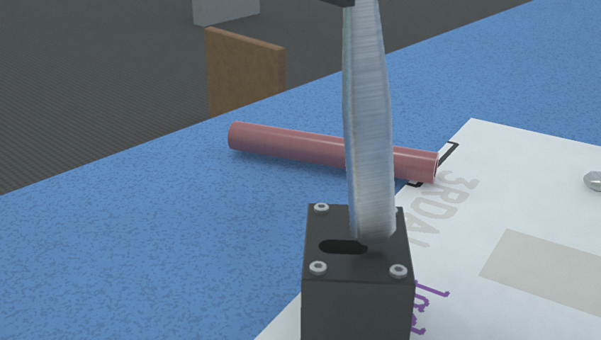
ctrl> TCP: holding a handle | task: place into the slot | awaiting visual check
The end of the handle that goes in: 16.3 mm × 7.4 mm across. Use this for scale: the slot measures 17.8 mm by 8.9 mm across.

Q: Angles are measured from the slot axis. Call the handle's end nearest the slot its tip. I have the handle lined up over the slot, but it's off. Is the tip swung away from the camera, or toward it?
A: Toward the camera.

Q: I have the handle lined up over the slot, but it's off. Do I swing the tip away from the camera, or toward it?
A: Away from the camera.

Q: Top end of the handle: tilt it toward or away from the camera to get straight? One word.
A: toward

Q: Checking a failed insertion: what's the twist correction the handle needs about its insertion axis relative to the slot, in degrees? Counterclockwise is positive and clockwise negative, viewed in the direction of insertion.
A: -14°

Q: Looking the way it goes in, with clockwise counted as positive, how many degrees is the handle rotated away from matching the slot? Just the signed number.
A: -14

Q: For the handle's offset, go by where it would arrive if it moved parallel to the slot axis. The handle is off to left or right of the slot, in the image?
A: Right

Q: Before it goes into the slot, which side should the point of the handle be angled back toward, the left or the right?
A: It should be angled back toward the left.
